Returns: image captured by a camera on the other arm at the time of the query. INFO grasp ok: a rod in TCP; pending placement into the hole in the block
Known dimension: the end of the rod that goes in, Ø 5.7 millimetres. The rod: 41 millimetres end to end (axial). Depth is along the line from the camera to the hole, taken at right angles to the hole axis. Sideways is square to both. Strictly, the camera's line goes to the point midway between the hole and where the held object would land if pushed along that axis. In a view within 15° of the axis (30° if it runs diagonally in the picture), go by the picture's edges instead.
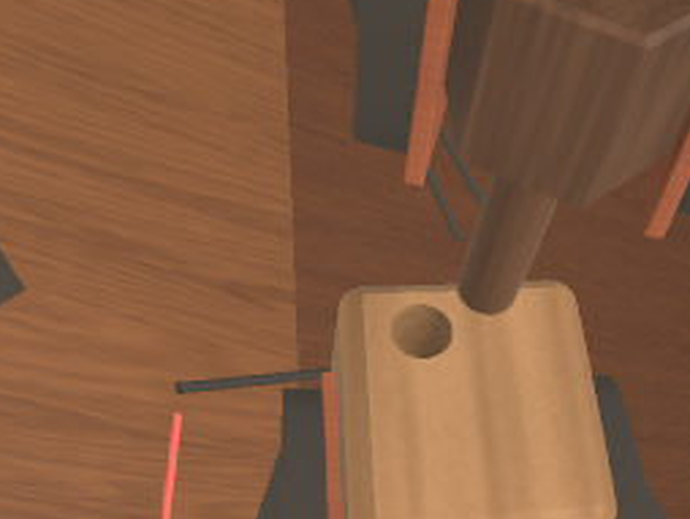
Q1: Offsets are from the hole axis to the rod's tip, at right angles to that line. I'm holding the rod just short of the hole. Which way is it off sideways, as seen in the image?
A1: Right.

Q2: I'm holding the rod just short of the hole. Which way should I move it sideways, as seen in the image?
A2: Left.

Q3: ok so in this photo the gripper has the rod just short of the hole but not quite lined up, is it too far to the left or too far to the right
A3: too far to the right
